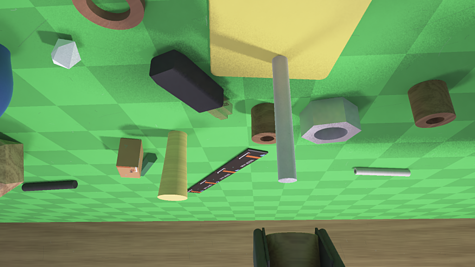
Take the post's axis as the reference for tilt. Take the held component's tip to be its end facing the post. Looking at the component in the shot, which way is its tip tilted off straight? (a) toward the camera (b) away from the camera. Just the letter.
b

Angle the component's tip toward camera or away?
toward

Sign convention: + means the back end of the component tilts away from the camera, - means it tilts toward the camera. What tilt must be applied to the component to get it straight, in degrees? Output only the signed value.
+2.0
